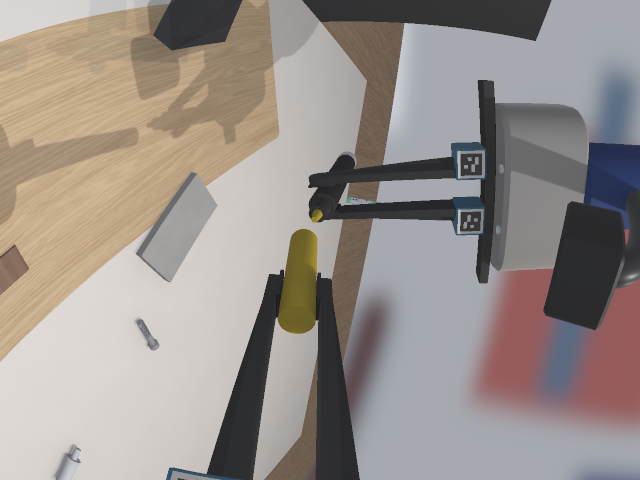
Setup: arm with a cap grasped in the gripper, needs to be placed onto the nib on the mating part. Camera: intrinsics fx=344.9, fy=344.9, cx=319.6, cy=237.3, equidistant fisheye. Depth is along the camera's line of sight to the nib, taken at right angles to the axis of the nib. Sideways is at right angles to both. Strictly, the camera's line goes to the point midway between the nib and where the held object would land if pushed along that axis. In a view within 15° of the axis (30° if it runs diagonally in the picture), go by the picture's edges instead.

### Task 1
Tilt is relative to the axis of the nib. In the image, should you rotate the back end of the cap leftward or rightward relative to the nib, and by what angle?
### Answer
Leftward, 11°
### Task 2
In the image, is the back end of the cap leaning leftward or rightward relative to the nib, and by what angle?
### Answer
Rightward, 11°
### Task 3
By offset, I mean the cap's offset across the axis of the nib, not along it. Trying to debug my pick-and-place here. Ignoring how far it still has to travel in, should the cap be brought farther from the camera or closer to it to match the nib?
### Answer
Closer
